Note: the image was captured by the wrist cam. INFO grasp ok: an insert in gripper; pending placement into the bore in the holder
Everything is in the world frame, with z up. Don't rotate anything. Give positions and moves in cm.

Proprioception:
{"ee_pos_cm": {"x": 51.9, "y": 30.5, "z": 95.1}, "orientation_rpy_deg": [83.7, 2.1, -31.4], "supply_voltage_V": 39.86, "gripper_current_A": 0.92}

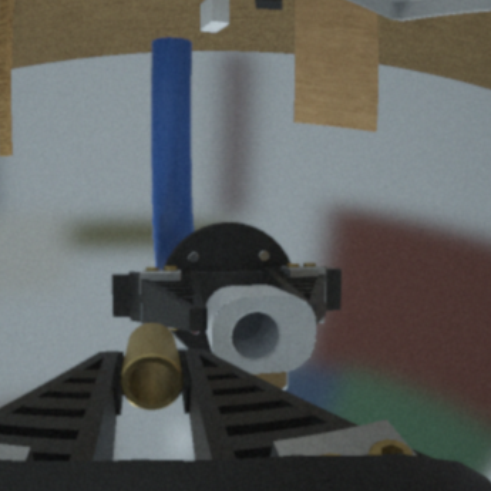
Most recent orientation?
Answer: [83.7, 2.1, -31.4]
